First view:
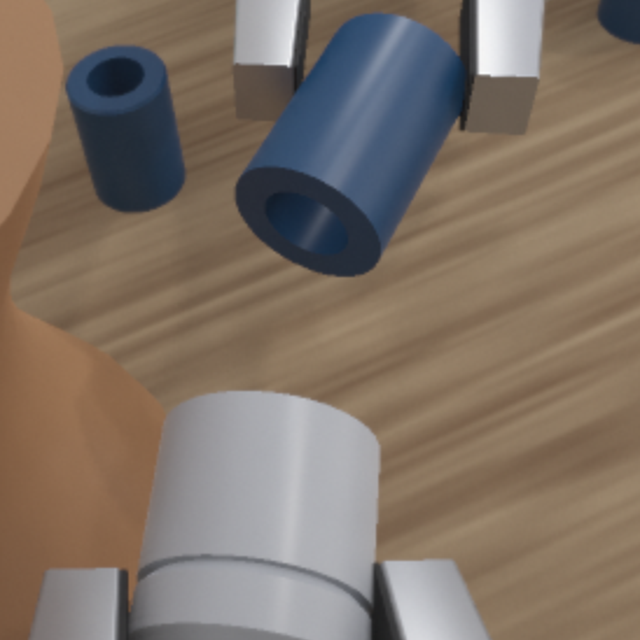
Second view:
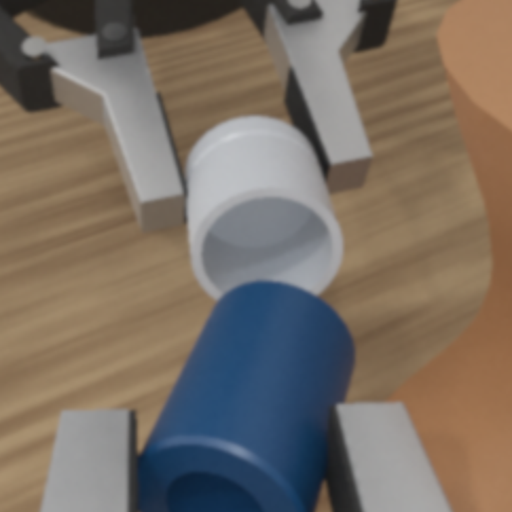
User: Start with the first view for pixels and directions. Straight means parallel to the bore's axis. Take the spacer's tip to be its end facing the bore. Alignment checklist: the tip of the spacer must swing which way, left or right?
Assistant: right

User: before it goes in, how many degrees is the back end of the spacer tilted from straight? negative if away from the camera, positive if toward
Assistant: +2°

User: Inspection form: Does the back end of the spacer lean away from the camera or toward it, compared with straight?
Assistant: The back end leans 2° toward the camera.

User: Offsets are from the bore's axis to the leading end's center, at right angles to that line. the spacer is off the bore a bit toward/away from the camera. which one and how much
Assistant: toward, 4.8 mm

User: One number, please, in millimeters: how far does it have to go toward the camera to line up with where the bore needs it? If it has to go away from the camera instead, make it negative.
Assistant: -4.8 mm

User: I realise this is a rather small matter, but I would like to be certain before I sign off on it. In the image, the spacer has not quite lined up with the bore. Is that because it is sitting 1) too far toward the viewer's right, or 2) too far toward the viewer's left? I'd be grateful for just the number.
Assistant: 1
